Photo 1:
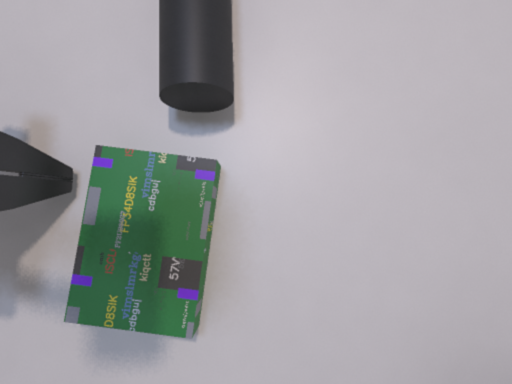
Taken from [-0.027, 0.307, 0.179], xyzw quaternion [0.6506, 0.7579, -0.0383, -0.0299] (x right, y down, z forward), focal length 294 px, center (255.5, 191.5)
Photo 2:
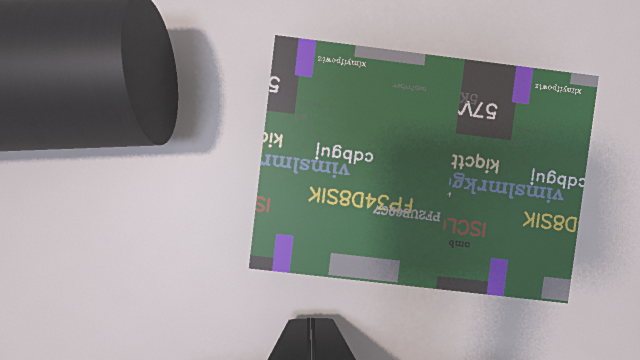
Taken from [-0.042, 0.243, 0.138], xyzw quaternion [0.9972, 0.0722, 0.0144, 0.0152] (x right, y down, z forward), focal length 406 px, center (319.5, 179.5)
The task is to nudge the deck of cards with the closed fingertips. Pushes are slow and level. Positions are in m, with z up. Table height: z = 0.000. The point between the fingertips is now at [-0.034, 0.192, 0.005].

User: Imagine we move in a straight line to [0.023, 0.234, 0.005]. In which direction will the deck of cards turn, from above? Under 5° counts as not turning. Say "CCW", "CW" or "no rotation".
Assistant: CCW

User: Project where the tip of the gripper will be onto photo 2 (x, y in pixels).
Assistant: [498, 222]

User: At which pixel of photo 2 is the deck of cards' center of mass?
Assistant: [415, 171]

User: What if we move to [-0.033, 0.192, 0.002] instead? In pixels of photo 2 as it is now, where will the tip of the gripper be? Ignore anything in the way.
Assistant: [314, 320]
